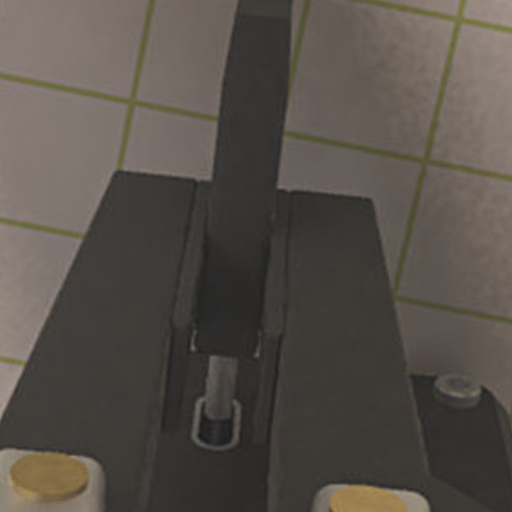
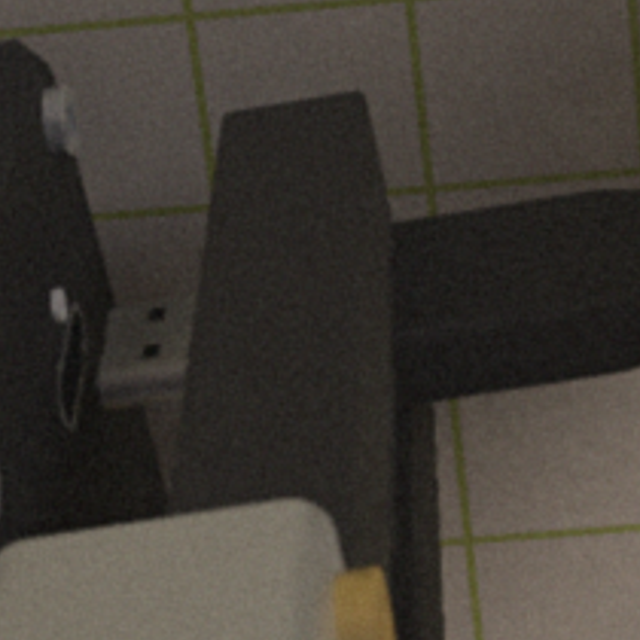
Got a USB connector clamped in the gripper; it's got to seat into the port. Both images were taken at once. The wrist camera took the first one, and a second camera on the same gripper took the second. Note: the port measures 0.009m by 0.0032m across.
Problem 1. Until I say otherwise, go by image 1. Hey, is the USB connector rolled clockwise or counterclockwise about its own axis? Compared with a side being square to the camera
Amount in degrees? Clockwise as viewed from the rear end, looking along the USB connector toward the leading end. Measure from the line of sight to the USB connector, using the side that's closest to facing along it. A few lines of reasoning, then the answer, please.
Across its leading end, its midline runs from x=205, y=398 to x=232, y=401
Square to the camera, that would run from x=205, y=398 to x=232, y=401
So it's rolled about 0°
=> 0 deg
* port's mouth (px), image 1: x=216, y=422
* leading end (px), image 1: x=219, y=399
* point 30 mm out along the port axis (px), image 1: x=252, y=107
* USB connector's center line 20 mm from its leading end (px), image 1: x=243, y=192
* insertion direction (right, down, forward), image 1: [-0.12, 0.97, 0.22]
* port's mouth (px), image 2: x=72, y=365
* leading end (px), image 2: x=105, y=358
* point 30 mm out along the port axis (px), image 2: x=552, y=288
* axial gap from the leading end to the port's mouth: 2.1 mm
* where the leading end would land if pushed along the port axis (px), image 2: x=72, y=363
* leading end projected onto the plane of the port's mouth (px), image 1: x=216, y=420
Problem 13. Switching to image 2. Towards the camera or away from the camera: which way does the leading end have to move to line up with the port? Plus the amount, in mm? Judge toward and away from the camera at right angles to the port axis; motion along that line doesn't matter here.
0.2 mm towards
